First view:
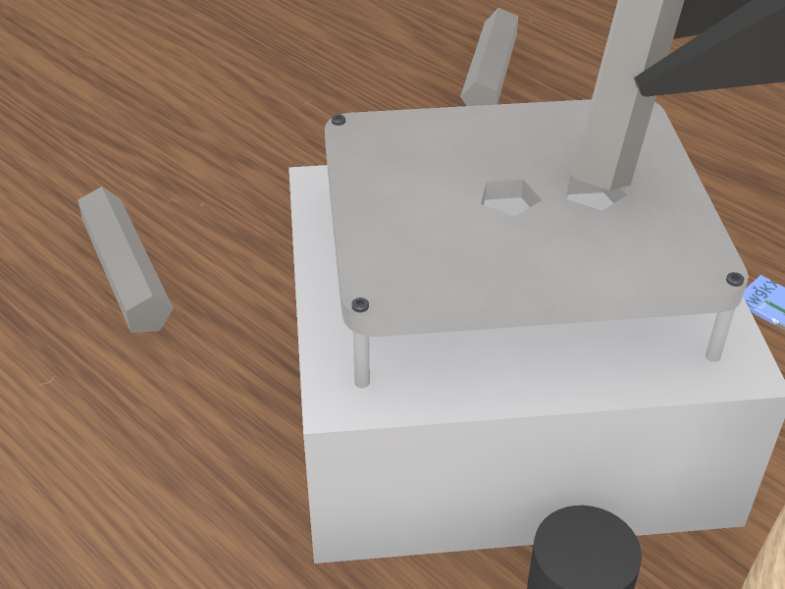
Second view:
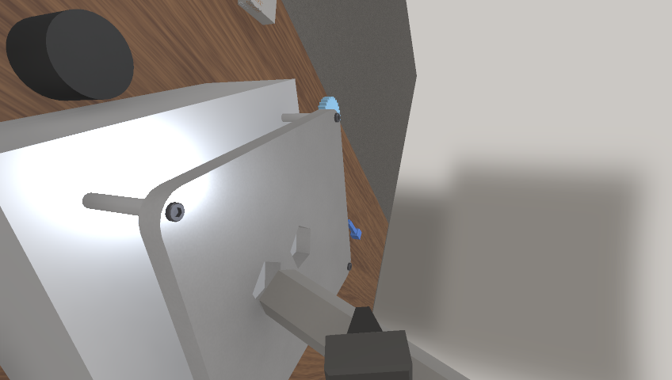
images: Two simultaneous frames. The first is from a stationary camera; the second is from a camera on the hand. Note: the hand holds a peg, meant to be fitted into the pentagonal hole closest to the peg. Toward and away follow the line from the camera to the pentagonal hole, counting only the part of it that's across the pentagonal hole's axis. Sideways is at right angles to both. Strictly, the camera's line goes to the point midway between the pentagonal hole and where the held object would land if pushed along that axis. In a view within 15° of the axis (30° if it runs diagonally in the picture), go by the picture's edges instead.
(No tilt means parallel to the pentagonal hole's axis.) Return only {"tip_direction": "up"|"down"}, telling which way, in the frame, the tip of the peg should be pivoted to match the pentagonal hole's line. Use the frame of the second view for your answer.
{"tip_direction": "down"}
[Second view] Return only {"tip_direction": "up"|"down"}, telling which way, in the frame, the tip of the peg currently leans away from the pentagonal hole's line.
{"tip_direction": "up"}
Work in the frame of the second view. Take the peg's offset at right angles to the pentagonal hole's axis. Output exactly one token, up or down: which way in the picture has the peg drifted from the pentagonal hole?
down
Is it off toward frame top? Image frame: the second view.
No
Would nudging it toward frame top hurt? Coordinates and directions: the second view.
No
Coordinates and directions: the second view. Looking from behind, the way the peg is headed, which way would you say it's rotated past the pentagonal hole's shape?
Counterclockwise.
